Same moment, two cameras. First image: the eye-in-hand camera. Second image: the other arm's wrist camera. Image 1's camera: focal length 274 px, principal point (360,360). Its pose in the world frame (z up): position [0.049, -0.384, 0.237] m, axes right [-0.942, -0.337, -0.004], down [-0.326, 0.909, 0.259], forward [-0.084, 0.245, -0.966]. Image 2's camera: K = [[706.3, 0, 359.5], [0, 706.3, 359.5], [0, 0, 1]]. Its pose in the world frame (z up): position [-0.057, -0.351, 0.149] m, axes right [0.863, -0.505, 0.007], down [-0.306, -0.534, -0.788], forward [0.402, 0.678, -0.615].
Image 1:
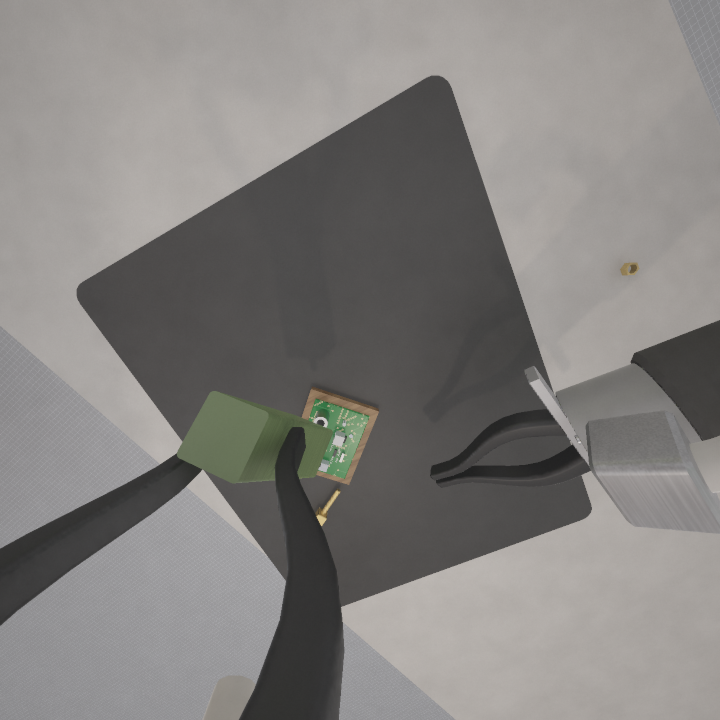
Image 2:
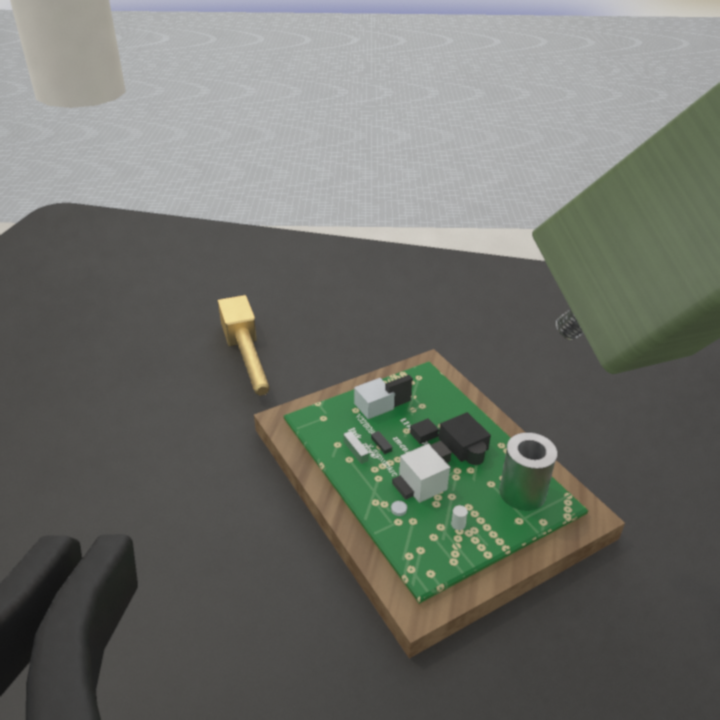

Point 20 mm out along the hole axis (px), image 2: (545,387)
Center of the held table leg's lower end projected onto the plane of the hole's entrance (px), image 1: (315,423)
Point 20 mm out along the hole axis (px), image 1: (317,435)
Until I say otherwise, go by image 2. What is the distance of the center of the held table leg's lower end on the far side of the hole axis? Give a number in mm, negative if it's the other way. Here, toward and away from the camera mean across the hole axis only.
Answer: 4
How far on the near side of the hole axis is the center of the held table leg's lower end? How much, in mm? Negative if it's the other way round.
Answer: -4
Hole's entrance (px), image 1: (320,423)
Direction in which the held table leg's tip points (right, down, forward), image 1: [0.08, 0.33, 0.94]
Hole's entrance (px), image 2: (532,449)
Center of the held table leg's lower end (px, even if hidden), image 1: (308,445)
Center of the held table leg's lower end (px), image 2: (565,329)
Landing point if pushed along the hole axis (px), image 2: (540,440)
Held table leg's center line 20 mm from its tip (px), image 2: (636,279)
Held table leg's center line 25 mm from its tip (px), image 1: (298,444)
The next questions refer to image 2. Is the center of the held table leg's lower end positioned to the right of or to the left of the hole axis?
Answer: Right
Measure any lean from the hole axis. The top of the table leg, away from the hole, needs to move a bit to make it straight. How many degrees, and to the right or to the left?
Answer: 33° to the left
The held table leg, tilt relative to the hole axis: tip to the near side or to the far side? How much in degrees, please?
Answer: 9° to the far side
